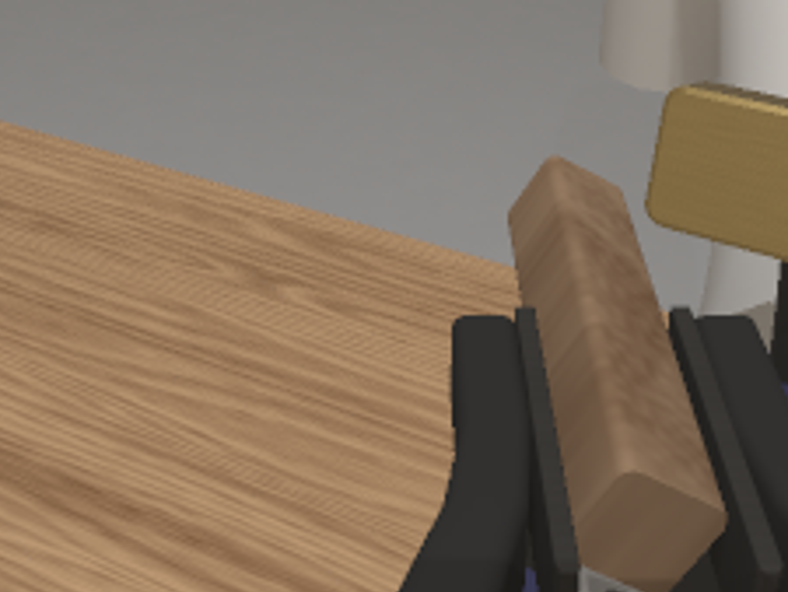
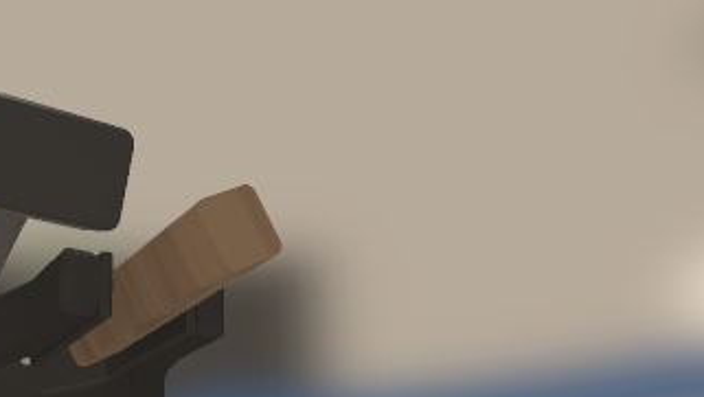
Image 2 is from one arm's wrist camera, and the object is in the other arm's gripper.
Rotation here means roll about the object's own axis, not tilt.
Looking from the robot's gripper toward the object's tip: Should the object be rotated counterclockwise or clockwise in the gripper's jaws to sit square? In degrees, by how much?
30 deg counterclockwise
